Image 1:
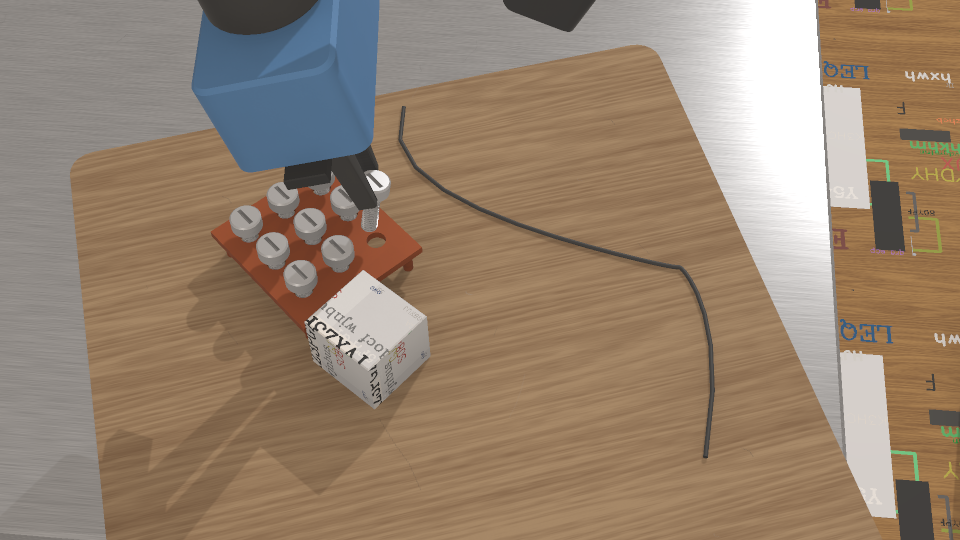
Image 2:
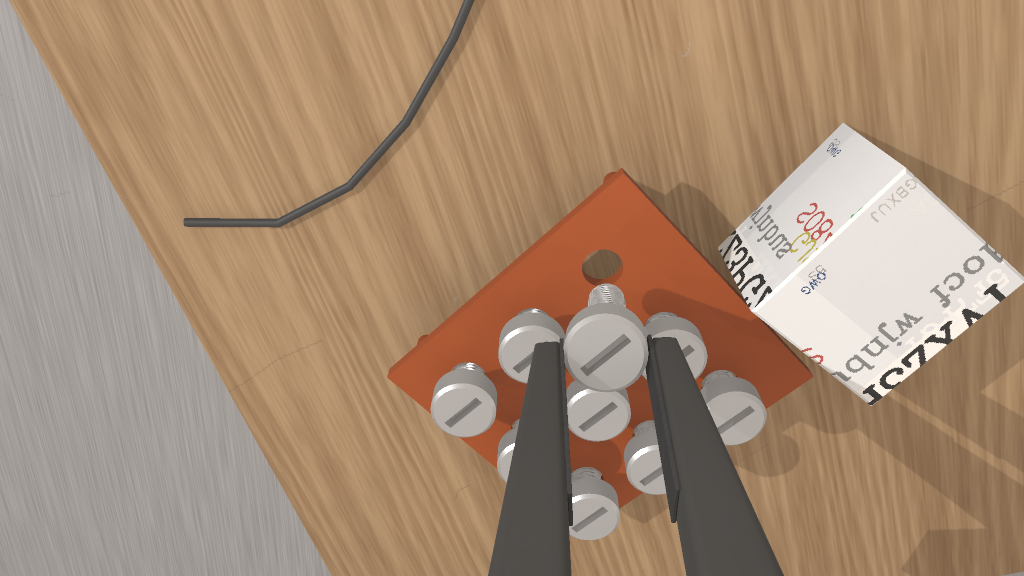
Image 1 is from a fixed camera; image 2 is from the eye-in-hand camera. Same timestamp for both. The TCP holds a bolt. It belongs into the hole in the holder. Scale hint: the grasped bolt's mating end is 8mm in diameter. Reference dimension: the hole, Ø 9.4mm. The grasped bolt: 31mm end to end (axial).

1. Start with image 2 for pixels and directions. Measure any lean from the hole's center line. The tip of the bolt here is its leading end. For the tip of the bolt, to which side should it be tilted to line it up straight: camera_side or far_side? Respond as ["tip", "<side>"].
["tip", "camera_side"]
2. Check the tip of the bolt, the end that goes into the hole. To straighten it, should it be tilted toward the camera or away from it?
Toward the camera
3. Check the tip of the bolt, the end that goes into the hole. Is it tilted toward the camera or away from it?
Away from it
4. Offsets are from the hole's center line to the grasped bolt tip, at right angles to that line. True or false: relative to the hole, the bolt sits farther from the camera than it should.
True
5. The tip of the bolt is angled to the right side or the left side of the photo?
It is angled to the right side.
